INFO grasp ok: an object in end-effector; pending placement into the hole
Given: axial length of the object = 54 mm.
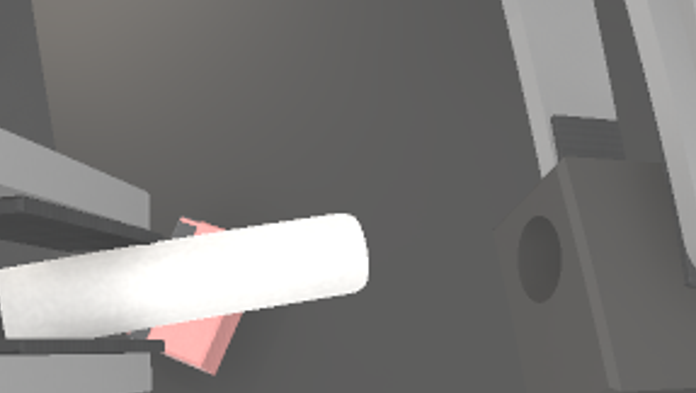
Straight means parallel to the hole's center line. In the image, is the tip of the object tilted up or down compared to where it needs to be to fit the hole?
up
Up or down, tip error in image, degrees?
Up 8°
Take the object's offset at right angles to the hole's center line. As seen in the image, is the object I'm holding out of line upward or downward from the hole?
upward
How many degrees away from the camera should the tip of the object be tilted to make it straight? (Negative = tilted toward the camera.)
4°
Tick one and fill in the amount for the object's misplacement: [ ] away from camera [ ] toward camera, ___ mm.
Toward camera, 6.8 mm
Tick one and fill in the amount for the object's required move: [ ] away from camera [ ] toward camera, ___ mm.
Away from camera, 6.8 mm
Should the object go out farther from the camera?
Yes
